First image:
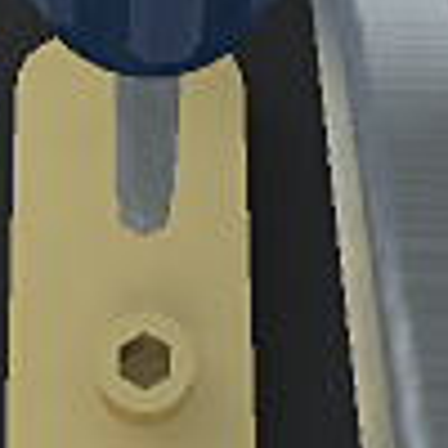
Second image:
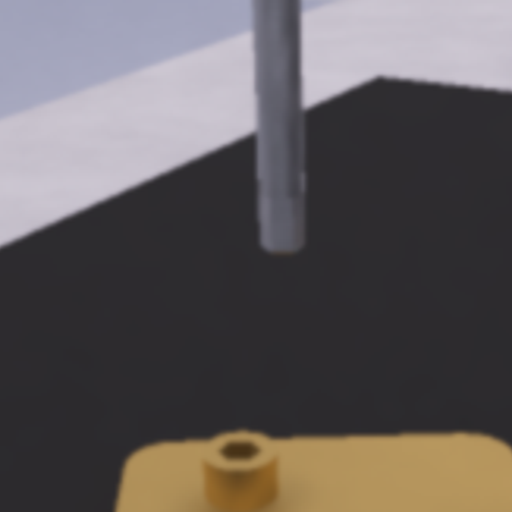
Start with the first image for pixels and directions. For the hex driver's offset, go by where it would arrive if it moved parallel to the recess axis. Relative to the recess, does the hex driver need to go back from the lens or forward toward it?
Forward toward the lens, 9.5 mm.
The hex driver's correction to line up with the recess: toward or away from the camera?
Toward
